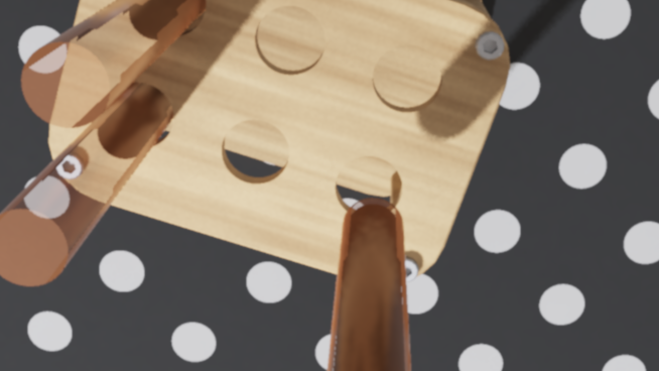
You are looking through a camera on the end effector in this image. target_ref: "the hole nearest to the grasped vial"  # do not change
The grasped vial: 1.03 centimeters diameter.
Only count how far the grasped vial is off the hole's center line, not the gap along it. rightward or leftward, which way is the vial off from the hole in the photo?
rightward
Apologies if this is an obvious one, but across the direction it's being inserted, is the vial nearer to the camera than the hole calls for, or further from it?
further
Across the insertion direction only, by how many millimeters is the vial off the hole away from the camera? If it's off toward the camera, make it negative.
+1 mm
